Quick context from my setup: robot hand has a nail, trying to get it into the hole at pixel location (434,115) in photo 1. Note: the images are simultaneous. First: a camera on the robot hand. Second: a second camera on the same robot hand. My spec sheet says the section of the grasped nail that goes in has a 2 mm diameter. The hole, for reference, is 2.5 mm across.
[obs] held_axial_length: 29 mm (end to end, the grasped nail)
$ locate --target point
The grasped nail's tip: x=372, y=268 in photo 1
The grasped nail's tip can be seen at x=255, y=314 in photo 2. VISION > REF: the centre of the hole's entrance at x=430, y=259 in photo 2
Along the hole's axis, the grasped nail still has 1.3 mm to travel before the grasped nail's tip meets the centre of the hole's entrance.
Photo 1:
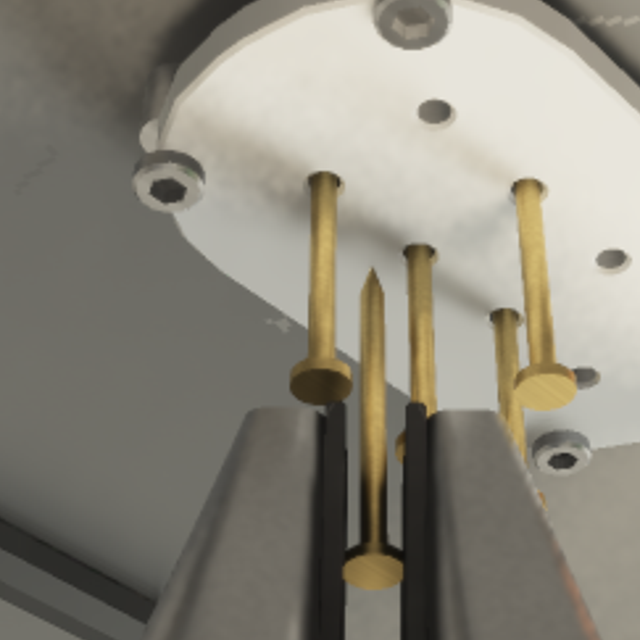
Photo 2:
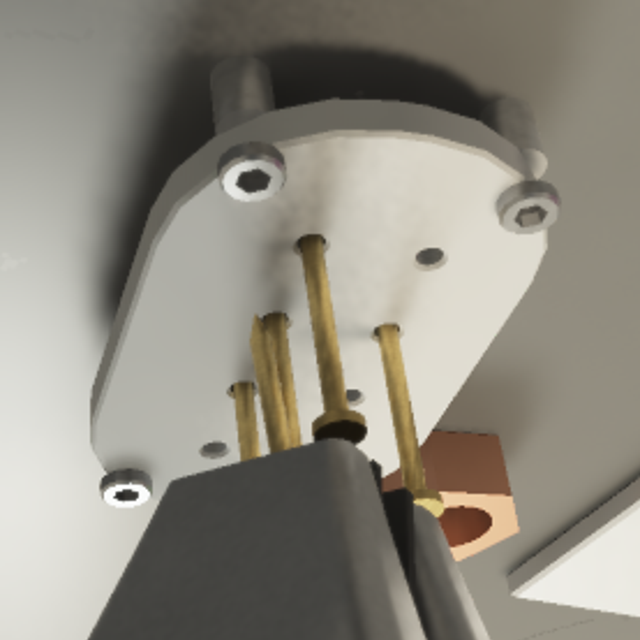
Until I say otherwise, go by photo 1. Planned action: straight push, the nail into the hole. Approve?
No. Tilt the nail's rear end 3.5° farther from the camera, pivoting on its tip. Move the nail 5.0 mm right and 15.2 mm closer to the camera. Then guide it straight in.
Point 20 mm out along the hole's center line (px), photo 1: x=443, y=331
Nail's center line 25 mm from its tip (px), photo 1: x=373, y=529
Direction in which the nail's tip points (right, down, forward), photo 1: [-0.02, -0.74, 0.67]
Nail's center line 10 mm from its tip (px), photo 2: x=273, y=407
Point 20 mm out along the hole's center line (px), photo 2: x=471, y=455
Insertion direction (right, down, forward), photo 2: [-0.13, -0.83, 0.55]
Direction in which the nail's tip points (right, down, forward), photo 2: [-0.18, -0.80, 0.57]
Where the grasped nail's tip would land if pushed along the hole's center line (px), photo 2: x=254, y=302
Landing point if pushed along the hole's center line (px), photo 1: x=372, y=255
